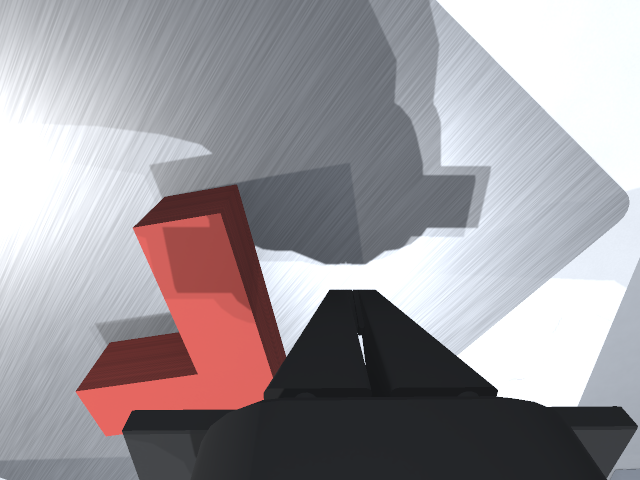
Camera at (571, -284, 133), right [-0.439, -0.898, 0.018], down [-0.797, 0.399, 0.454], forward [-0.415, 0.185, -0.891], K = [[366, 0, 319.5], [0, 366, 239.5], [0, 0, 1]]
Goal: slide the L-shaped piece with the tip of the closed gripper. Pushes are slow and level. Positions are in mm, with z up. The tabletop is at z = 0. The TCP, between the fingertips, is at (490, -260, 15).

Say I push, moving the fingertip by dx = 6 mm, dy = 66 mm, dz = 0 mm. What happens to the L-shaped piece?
It slides along with almost no turn.

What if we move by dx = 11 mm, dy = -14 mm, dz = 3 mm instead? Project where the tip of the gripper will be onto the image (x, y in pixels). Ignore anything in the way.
(374, 261)

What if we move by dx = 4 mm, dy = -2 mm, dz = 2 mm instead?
(352, 286)
